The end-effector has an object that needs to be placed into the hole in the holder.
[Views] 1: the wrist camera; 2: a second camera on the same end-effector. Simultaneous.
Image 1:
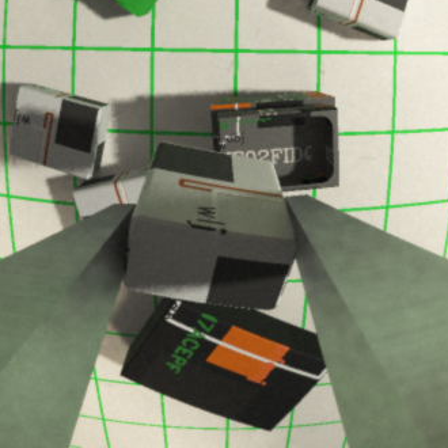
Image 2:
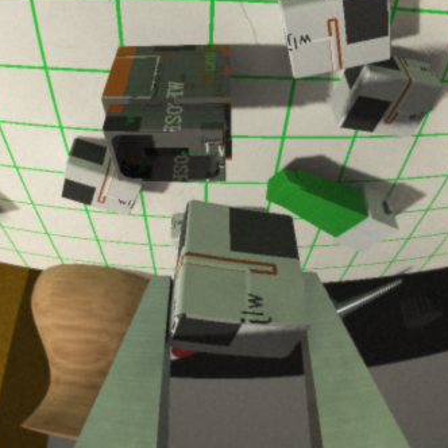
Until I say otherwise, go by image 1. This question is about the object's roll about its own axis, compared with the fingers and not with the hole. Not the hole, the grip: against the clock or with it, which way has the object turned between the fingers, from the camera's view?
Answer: with
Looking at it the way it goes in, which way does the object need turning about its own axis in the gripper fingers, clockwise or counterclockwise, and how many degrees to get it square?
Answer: 15° counterclockwise
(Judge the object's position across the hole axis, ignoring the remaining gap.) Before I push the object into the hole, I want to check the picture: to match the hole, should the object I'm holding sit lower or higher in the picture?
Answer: higher
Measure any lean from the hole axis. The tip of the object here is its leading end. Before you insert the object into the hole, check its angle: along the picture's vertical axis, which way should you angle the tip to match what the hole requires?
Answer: Down
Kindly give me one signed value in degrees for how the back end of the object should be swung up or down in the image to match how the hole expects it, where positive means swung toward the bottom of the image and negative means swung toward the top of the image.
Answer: -10°
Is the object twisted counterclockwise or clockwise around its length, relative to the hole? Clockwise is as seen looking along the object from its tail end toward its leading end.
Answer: clockwise
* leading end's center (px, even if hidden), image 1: (210, 182)
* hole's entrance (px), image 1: (280, 153)
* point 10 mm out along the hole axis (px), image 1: (286, 162)
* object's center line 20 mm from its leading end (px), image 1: (209, 233)
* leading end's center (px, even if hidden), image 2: (234, 227)
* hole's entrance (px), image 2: (166, 158)
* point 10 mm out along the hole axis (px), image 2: (163, 187)
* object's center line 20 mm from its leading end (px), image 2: (236, 297)
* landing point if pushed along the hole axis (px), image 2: (232, 157)
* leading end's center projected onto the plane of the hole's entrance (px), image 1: (212, 158)
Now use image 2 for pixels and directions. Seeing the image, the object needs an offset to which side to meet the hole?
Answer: The left
